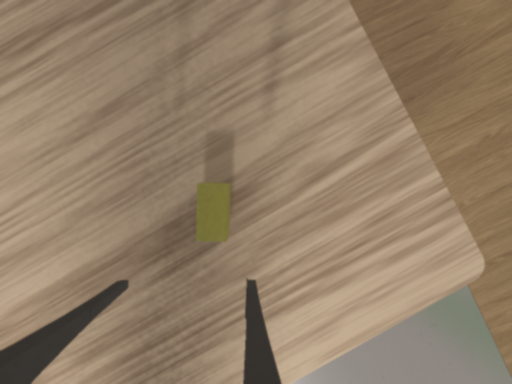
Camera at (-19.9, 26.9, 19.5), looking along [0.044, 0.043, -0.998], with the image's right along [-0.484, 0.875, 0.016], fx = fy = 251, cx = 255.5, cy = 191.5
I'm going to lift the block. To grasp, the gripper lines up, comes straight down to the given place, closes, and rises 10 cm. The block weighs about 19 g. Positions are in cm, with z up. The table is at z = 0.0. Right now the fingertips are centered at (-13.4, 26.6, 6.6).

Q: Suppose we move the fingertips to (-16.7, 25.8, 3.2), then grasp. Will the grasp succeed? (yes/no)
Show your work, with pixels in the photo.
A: Open fingertips: (166, 212) and (261, 212)
Their height above the table: 3.2 cm
Way in: clear.
Between the pads: nothing. They close 0.7 cm short of it.
Answer: no

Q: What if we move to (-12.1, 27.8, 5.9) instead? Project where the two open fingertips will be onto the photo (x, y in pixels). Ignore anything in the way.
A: (143, 308) and (255, 307)

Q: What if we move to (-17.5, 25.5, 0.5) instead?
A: (179, 196) and (261, 196)

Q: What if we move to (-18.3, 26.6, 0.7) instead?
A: (197, 193) and (279, 193)

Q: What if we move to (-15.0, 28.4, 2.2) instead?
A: (192, 250) and (281, 249)

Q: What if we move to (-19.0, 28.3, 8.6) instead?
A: (199, 212) and (340, 212)

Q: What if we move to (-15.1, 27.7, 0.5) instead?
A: (189, 237) and (270, 237)

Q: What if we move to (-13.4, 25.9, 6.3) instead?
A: (119, 275) and (235, 275)

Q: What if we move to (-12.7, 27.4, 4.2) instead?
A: (153, 282) and (253, 281)
